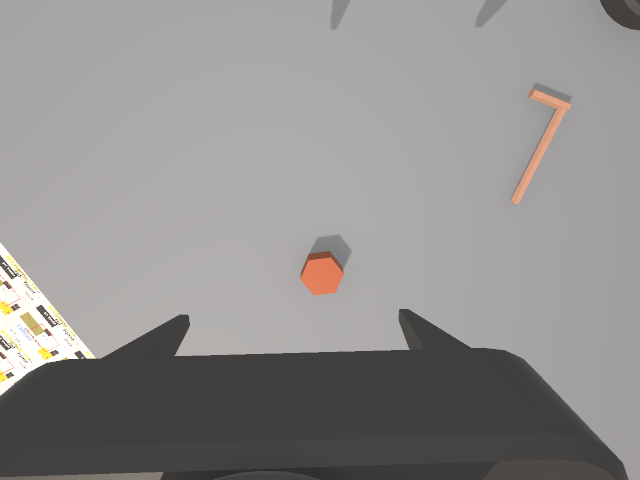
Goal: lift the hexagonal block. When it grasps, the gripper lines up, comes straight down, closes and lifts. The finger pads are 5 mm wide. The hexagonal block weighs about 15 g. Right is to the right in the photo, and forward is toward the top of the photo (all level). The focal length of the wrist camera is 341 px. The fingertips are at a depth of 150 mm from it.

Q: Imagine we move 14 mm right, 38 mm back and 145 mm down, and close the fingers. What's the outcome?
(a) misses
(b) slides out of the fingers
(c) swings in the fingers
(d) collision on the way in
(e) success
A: e
